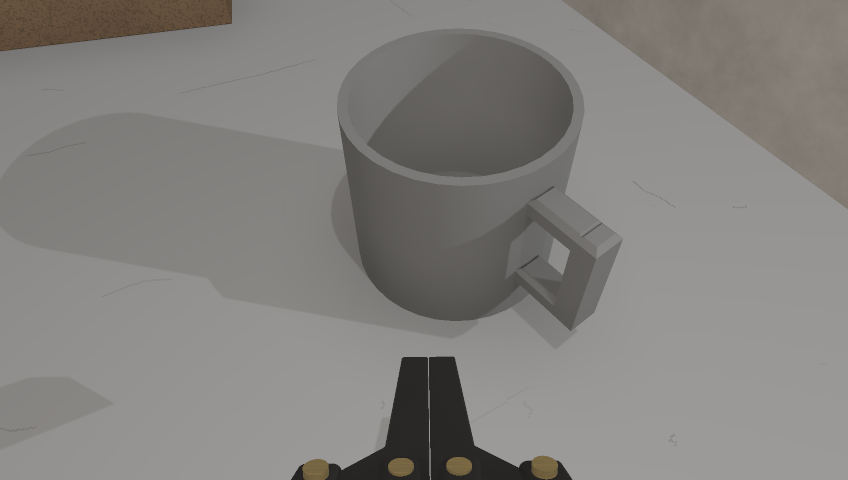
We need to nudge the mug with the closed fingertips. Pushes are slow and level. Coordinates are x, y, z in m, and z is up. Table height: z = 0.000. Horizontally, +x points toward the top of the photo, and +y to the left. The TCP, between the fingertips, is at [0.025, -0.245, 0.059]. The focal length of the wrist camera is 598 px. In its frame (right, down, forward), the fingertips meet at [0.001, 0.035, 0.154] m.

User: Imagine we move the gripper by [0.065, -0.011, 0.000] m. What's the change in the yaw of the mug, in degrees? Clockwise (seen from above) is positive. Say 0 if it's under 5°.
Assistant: 0

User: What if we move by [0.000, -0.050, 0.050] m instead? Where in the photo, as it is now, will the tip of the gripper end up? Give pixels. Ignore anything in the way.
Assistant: [688, 255]

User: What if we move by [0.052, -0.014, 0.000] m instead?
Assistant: [473, 222]
